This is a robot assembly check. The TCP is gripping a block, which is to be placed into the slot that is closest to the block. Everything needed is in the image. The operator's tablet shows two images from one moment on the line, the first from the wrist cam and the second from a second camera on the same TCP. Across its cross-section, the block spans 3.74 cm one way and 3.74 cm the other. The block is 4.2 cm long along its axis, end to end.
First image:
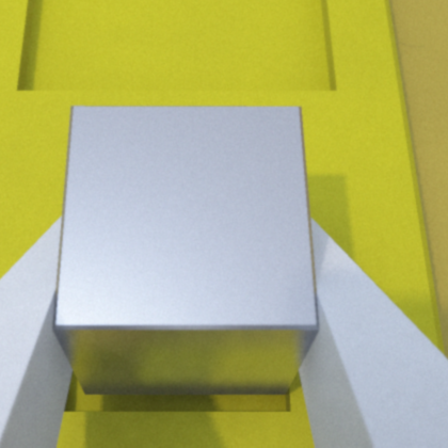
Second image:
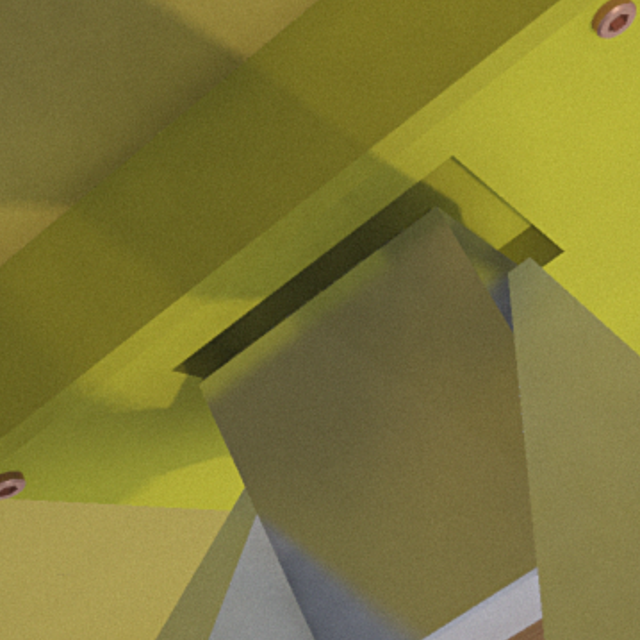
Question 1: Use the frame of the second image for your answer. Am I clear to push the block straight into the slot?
Yes. It's lined up and straight, so push it straight in.
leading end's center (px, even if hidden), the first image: [185, 300]
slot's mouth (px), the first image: [175, 300]
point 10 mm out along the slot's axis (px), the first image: [174, 283]
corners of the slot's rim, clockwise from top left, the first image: [74, 203], [277, 203], [290, 411], [58, 411]
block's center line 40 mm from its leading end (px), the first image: [186, 213]
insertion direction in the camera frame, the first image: [0.00, 0.46, 0.89]
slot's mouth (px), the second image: [387, 305]
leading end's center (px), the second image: [381, 324]
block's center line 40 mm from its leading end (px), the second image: [526, 589]
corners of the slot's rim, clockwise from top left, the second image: [170, 370], [452, 155], [564, 251], [341, 411]
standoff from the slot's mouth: 2 mm
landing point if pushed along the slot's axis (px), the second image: [374, 312]
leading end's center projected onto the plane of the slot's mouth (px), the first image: [185, 303]
